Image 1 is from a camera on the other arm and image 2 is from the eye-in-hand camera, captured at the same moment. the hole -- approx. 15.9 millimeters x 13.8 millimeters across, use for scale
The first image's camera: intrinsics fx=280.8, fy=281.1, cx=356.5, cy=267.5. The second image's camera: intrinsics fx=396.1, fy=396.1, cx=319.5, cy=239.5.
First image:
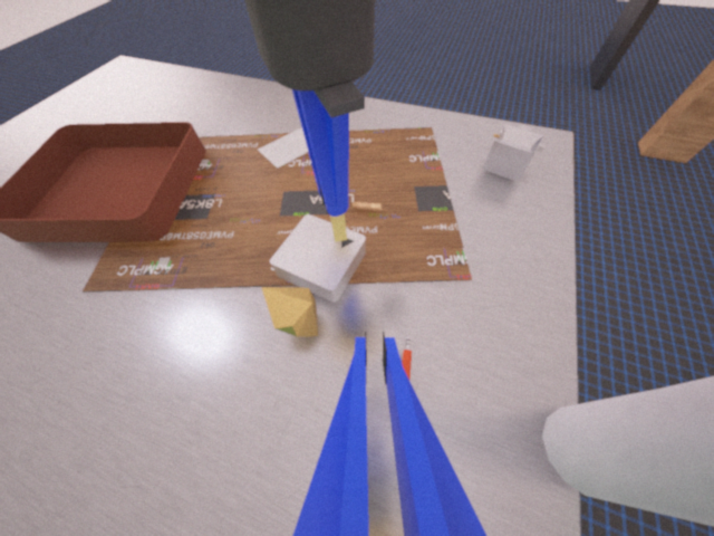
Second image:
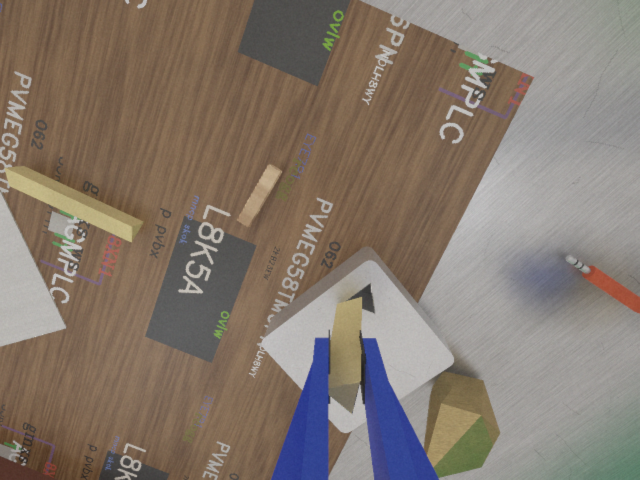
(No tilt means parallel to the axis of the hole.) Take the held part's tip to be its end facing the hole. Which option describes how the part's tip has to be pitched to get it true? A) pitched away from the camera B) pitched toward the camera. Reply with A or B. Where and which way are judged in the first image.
A
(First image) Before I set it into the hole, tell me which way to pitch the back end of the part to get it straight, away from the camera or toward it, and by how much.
Toward the camera by 2.8°
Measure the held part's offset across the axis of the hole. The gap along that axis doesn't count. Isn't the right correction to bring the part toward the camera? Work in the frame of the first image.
Yes
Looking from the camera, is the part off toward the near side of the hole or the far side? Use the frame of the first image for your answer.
Far side
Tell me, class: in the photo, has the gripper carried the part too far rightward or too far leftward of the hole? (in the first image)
It has carried it too far leftward.
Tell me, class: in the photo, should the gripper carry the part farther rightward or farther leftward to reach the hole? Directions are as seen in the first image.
It should carry it farther rightward.
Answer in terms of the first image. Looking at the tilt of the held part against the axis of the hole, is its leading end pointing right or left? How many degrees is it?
0.6° right
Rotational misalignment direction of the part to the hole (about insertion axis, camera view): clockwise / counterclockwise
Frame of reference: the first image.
clockwise
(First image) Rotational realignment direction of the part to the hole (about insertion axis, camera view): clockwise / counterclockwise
counterclockwise
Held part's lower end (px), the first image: (340, 238)
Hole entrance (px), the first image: (345, 241)
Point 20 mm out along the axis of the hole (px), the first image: (344, 228)
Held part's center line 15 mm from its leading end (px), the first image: (338, 228)
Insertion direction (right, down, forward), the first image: [0.03, 0.52, 0.85]
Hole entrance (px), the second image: (363, 300)
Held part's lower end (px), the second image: (351, 306)
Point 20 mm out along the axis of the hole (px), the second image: (365, 317)
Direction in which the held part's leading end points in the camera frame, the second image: [0.11, -0.24, 0.97]
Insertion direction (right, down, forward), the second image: [0.06, -0.24, 0.97]
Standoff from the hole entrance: 1 mm
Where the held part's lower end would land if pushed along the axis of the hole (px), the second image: (351, 306)
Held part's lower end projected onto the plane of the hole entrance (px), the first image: (340, 238)
